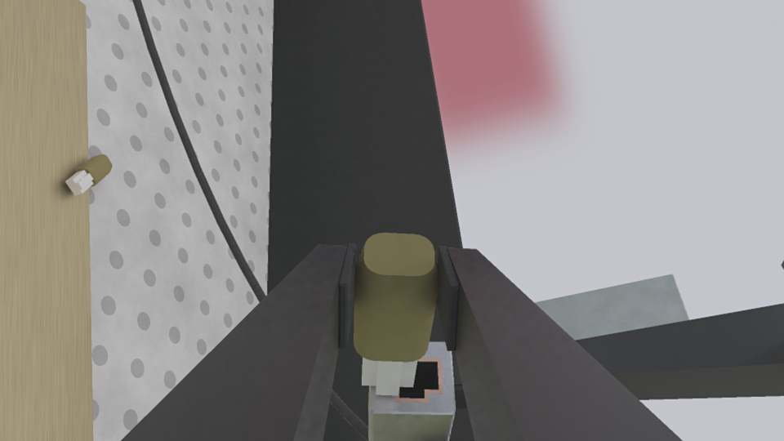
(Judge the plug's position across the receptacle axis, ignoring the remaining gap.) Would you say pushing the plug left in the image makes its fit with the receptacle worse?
Yes
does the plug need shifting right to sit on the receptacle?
yes
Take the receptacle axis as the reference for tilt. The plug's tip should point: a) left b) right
b
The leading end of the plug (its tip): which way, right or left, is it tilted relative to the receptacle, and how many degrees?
Left, 1.7°
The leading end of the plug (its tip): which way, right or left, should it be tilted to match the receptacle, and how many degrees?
Right, 1.7°
